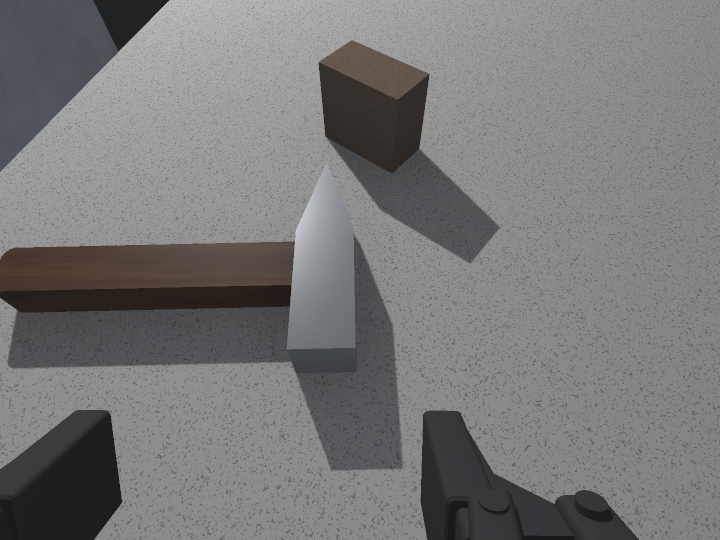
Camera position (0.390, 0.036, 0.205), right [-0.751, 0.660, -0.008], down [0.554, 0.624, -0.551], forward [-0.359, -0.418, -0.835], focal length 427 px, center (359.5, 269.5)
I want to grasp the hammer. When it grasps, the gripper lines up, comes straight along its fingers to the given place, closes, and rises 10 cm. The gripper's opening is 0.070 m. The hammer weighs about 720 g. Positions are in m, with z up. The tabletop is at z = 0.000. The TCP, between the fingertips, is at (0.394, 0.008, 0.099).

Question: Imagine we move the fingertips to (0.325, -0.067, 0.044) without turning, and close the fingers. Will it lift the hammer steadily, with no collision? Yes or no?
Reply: No
